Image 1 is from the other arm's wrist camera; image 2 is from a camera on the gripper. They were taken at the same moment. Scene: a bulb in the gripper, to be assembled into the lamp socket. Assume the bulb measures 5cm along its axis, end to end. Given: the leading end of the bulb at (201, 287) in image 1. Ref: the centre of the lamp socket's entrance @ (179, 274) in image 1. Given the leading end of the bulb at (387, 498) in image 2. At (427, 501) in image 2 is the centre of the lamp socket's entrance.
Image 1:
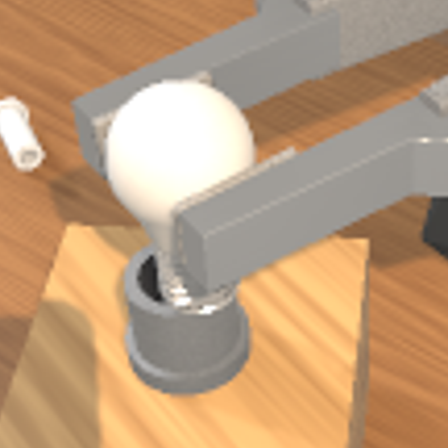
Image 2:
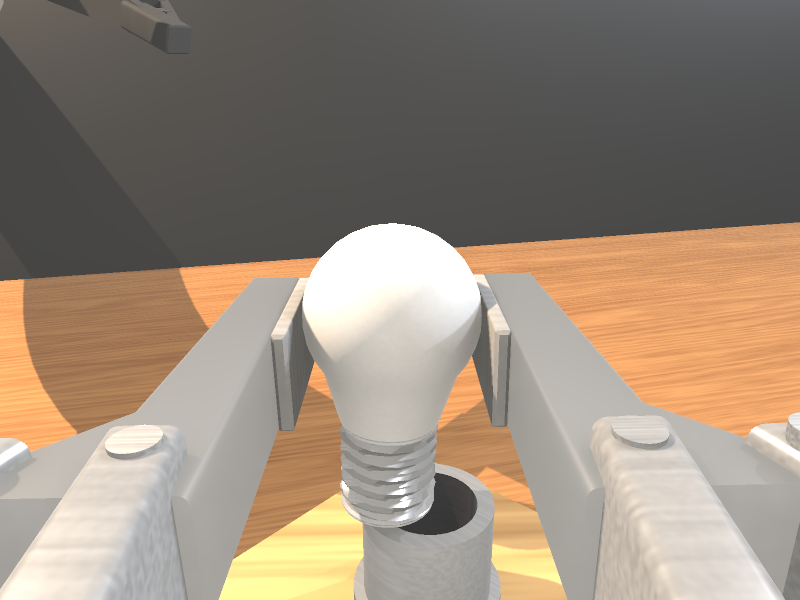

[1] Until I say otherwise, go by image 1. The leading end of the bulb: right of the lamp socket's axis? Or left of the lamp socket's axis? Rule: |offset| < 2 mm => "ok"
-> Right

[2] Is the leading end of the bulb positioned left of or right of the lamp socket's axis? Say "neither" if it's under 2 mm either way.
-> Right

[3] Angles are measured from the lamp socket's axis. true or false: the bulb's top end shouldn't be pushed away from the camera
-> true

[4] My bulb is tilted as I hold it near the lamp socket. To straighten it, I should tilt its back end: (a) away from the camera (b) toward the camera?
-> b

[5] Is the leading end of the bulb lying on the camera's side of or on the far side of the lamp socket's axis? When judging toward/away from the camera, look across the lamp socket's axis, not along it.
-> Camera's side

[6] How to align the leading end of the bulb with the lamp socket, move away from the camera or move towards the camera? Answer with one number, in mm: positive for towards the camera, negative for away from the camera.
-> -6

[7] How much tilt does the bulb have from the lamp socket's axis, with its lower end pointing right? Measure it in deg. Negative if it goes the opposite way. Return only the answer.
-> 1
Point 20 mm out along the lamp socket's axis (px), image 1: (168, 205)
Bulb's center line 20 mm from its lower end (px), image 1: (189, 216)
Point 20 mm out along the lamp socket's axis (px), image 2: (429, 402)
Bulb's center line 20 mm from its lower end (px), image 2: (389, 399)
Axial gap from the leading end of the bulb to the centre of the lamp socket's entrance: 1 mm
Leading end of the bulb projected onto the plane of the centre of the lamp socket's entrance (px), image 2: (387, 505)
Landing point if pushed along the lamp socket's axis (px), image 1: (201, 292)
